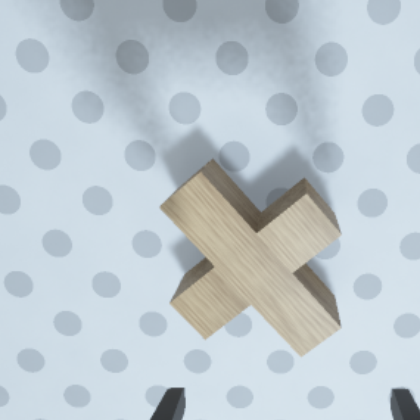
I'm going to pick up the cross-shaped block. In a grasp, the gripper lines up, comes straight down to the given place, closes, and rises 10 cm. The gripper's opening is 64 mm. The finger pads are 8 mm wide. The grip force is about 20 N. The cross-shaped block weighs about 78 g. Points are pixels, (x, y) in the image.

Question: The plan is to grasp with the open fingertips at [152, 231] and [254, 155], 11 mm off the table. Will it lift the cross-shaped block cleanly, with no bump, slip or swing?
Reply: Yes.
